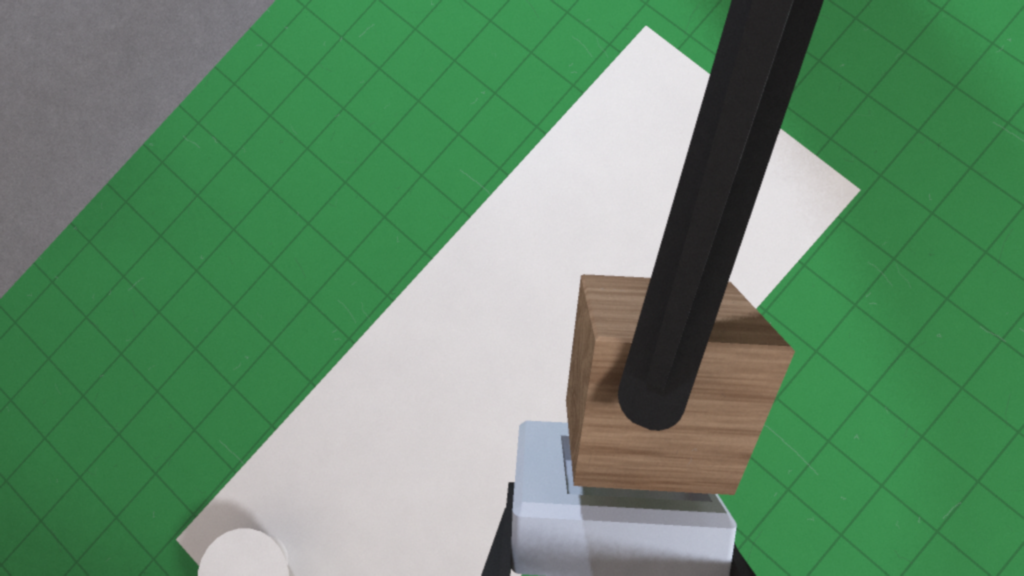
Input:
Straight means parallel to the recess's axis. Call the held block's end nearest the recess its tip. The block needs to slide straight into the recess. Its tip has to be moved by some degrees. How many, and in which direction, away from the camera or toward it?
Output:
16 degrees, toward the camera.

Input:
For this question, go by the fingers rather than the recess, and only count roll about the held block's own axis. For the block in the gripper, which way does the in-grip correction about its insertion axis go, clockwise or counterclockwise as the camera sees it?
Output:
clockwise

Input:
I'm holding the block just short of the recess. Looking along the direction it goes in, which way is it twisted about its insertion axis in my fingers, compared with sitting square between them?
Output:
Counterclockwise

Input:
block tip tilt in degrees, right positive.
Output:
-6

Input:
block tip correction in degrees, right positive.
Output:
6

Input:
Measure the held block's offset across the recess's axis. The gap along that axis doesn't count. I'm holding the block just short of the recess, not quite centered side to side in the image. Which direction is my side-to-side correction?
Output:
Leftward.

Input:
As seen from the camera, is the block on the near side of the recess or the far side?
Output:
near

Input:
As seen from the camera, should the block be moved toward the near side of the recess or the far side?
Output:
far

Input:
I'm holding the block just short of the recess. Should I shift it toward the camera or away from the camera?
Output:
I should shift it away from the camera.
